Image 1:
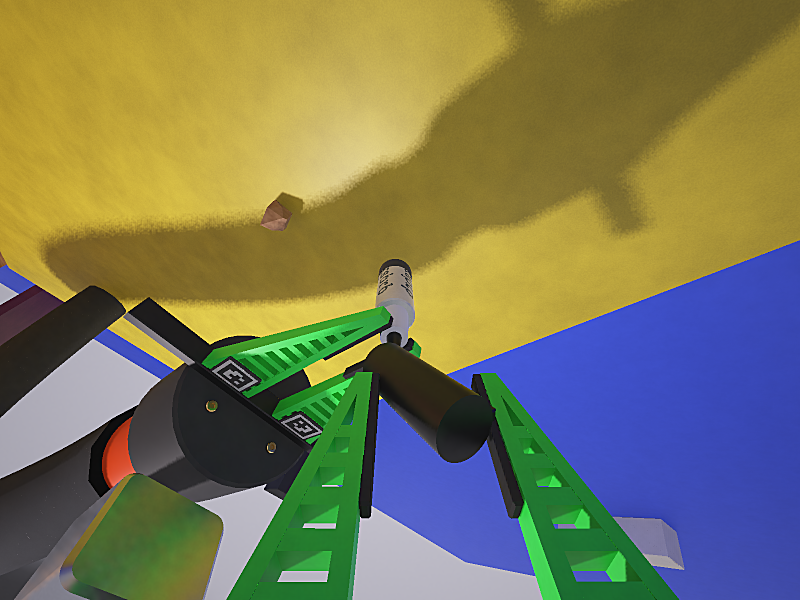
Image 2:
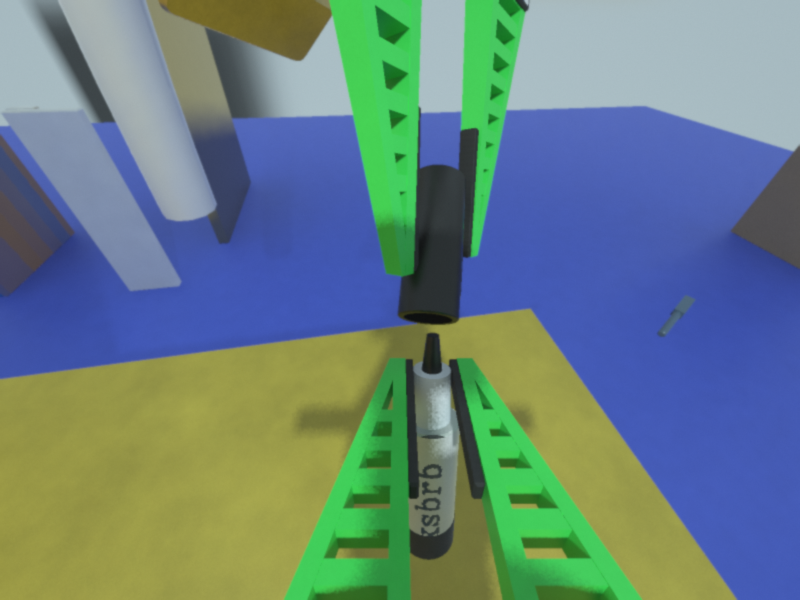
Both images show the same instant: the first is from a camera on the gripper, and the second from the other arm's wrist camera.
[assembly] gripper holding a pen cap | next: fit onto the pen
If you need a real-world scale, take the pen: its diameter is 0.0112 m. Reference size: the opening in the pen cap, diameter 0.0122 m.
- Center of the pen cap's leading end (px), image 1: [384, 365]
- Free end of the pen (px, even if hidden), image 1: [393, 355]
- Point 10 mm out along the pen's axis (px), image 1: [393, 375]
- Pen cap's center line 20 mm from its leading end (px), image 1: [418, 392]
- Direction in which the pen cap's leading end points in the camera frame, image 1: [-0.48, -0.17, 0.86]
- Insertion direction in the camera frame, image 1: [-0.01, -0.46, 0.89]
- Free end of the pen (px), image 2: [432, 334]
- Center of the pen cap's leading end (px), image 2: [427, 318]
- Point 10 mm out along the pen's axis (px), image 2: [434, 297]
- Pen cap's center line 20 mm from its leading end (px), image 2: [433, 244]
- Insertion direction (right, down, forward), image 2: [0.00, 0.96, 0.29]
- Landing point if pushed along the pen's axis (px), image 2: [427, 338]
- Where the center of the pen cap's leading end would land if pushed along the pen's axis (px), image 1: [385, 355]
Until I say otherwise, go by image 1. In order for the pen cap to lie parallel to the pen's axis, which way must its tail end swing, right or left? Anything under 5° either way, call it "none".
Left
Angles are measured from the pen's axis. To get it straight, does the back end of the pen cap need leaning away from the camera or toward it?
Away from the camera
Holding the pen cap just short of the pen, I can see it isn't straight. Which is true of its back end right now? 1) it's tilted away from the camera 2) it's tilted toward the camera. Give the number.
2
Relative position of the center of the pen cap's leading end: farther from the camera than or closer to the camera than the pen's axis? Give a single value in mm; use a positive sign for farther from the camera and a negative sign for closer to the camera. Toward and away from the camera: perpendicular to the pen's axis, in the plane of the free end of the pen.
0.2
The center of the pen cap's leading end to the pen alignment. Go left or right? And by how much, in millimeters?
2.7 mm right
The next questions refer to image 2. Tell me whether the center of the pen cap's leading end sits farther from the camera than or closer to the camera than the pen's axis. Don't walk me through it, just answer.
Closer
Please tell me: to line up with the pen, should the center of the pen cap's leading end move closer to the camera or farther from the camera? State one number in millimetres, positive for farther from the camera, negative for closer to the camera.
2.4
